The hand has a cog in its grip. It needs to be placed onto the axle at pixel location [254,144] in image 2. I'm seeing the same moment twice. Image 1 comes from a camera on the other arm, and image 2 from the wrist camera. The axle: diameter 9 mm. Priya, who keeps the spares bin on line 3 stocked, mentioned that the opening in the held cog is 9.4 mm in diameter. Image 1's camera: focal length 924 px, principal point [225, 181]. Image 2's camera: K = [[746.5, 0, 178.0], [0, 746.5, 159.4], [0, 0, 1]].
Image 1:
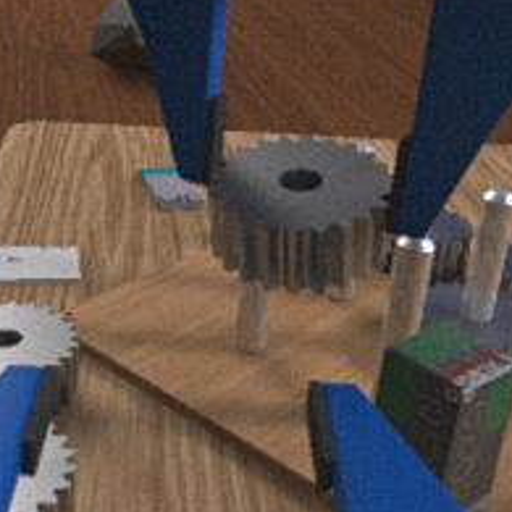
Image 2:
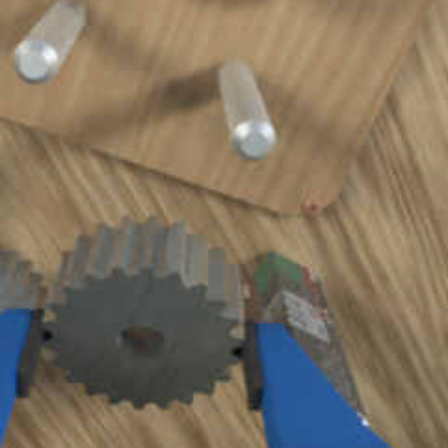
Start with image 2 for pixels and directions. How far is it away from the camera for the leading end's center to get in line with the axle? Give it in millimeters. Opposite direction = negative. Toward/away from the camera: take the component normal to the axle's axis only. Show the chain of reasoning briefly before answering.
Image 2: leading end at [148, 289], axle at [254, 144]
Image 1: leading end at [300, 238], axle at [417, 236]
Let g be the gap along the axis, d the offset away from image 2's camera, and s the offset to the right in image 2
s ≈ -23.9 mm
In image 2 it looks 22.8 mm out along the axis: 0.36 g + 0.91 d + 0.21 s = 22.8
In image 1 it looks -5.1 mm out along the axis: 0.92 g - 0.4 d - 0.01 s = -5.1
Solving: g = 6.4 mm, d = 28.0 mm
=> -28.0
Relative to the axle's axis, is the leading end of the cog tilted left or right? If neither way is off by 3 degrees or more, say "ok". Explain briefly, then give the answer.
Leading end at [148, 289]
10 mm back along its center line: [144, 324]
If it were straight, that would be at [147, 316]
The difference has a component of 3.8 px left
At about 5.1 px/mm, that's 3.8 / 5.1 = 0.7 mm
Its back end leans asin(0.7 / 10) = 4° that way, so its leading end points right
=> right
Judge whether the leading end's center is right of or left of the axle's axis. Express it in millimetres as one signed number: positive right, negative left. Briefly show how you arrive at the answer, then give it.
Leading end at [148, 289], axle at [254, 144]
Gap along the axis ≈ 6.4 mm
Pushed straight on, it lands at [149, 273]
Its miss has a component of 114.9 px left
Scale that way ≈ 4.8 px/mm
Offset = 114.9 / 4.8 = 23.9 mm
=> -23.9
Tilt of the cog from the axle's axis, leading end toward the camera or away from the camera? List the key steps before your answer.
Leading end at [148, 289]
10 mm back along its center line: [144, 324]
If it were straight, that would be at [147, 316]
The difference has a component of 8.7 px away from the camera
At about 4.37 px/mm, that's 8.7 / 4.37 = 2.0 mm
Its back end leans asin(2.0 / 10) = 12° that way, so its leading end points toward the camera
=> toward
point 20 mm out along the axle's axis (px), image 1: [431, 159]
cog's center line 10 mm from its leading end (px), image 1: [300, 200]
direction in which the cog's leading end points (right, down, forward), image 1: [0.04, 0.85, 0.52]
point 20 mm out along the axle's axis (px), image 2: [266, 183]
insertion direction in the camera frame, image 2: [-0.01, -0.36, 0.93]
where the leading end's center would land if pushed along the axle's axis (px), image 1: [297, 265]
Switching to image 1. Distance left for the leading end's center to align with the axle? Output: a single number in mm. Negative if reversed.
-25.9
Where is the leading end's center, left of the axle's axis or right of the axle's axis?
left
